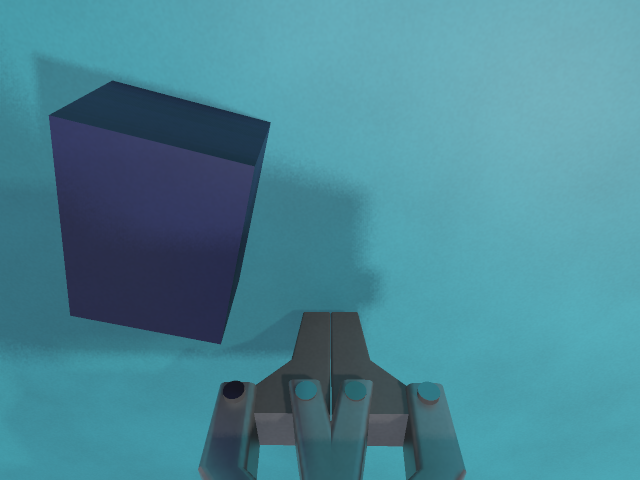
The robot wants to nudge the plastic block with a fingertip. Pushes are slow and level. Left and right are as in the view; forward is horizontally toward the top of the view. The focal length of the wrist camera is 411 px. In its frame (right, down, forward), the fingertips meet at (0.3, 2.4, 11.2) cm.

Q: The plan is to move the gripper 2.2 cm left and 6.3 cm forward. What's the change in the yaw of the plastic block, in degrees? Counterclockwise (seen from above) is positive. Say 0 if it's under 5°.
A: 19
